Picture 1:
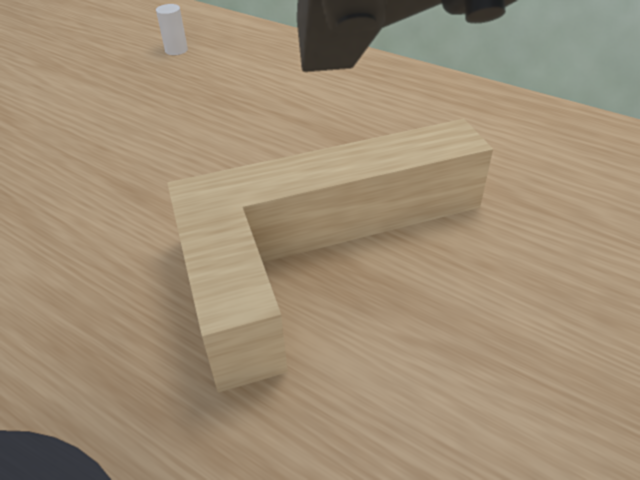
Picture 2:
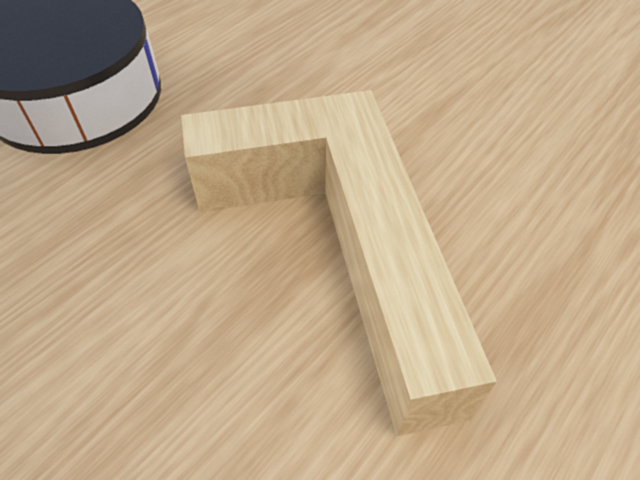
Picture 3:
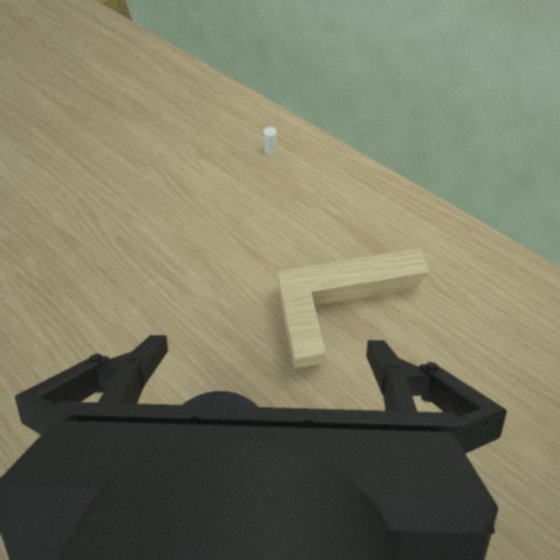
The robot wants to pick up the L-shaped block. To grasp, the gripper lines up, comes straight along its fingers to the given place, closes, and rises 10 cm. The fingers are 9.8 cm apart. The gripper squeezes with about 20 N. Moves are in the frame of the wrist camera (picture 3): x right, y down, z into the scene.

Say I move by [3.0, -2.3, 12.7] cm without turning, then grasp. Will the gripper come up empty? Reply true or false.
false

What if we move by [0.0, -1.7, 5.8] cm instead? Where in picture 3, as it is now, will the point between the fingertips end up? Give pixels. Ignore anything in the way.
[269, 303]

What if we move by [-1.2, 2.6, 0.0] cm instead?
[241, 398]

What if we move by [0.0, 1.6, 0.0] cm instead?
[266, 378]

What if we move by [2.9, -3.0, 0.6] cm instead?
[323, 284]

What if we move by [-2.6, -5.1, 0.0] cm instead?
[212, 241]

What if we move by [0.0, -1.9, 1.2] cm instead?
[267, 306]

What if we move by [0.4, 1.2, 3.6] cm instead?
[275, 354]
